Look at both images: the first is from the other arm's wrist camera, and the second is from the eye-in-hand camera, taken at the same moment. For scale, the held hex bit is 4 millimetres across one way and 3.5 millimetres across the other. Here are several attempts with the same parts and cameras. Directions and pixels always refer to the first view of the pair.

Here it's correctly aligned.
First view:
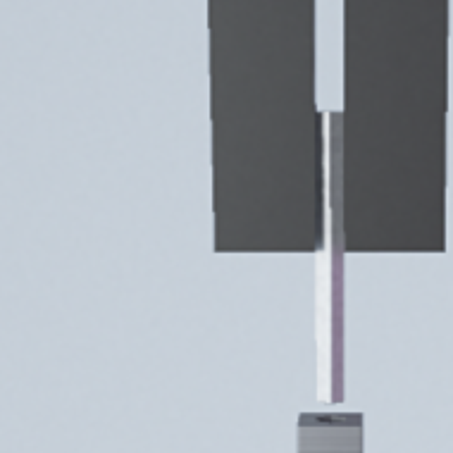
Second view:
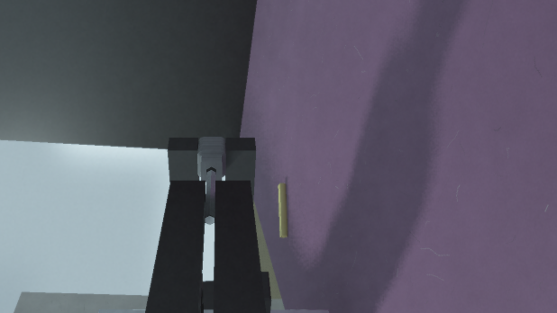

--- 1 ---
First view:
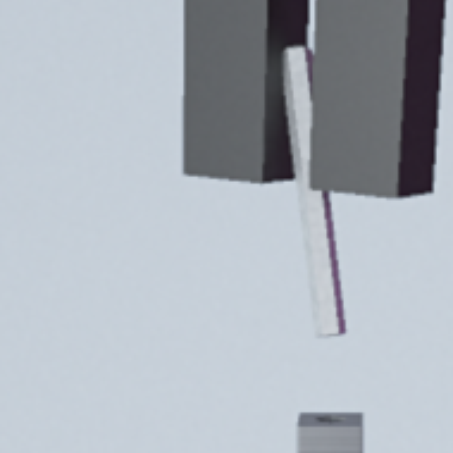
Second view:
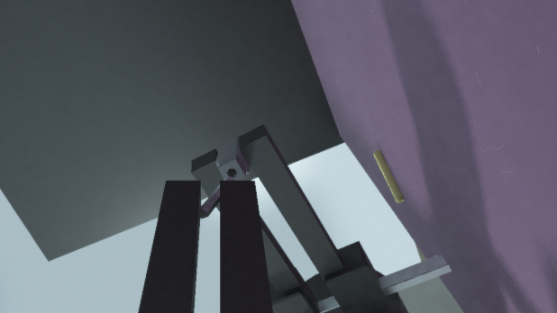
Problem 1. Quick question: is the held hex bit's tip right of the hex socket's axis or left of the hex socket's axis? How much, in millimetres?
0 mm

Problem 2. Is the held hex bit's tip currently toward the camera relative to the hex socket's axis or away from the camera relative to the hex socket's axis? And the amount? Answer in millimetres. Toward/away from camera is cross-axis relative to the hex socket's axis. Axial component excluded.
Away, 1 mm
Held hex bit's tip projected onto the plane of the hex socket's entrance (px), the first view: (331, 417)

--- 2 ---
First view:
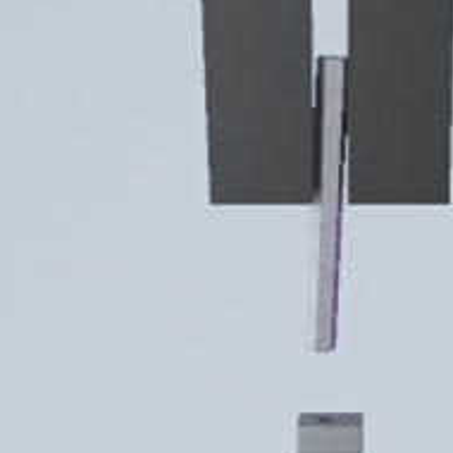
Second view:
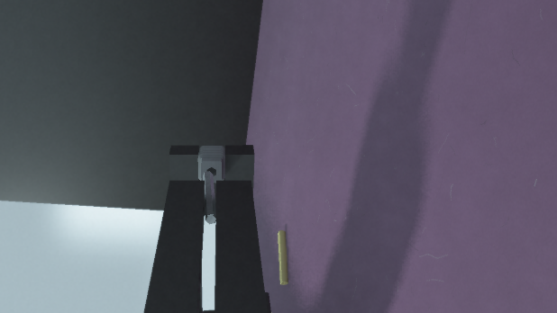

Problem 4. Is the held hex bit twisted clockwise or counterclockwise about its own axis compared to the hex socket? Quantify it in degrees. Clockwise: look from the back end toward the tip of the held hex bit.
Clockwise, 20 degrees

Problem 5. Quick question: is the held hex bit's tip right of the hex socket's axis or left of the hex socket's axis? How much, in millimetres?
Left, 1 mm

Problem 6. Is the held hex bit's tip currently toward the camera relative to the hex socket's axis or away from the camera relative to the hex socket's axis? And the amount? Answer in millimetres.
Away, 1 mm
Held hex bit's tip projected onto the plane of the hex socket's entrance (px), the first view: (321, 417)
